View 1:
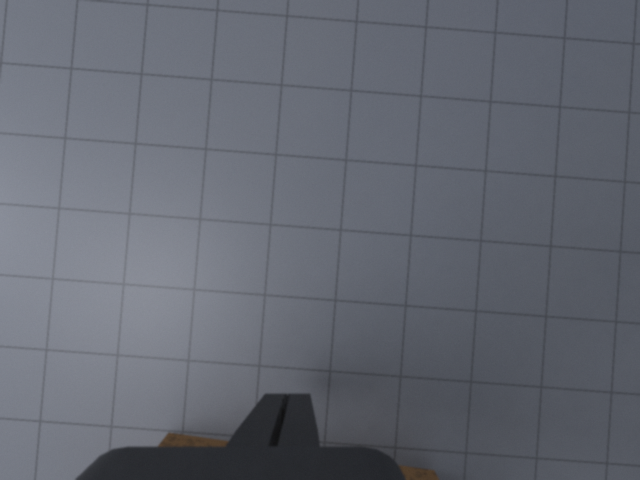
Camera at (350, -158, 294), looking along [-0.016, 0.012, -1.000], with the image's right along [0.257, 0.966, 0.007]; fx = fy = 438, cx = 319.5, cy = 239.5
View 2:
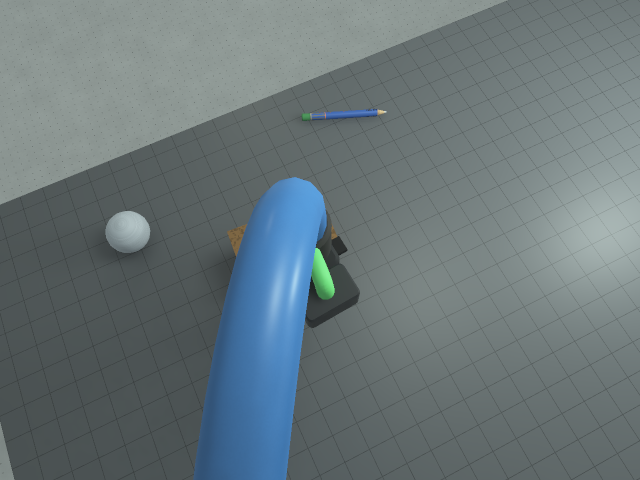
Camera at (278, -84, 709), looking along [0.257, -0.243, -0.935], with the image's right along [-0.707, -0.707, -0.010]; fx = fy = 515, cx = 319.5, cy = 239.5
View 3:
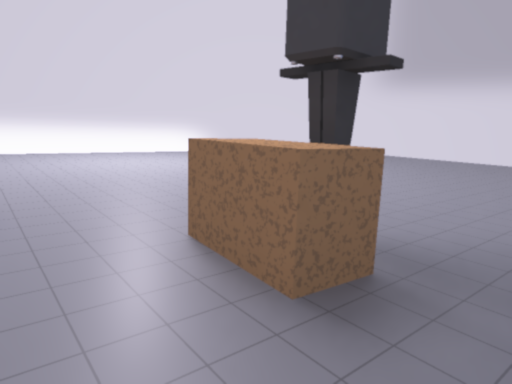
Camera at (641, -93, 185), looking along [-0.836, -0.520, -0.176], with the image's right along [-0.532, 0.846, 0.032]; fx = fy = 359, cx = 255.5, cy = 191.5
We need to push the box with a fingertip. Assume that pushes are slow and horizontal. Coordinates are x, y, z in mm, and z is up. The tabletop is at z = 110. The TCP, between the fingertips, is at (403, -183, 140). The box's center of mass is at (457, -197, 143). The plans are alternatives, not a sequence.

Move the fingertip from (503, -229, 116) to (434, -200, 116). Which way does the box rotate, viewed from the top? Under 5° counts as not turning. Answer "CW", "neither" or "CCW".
CW

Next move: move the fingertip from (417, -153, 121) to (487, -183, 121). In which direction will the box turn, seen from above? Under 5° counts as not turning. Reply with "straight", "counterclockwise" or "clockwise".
clockwise
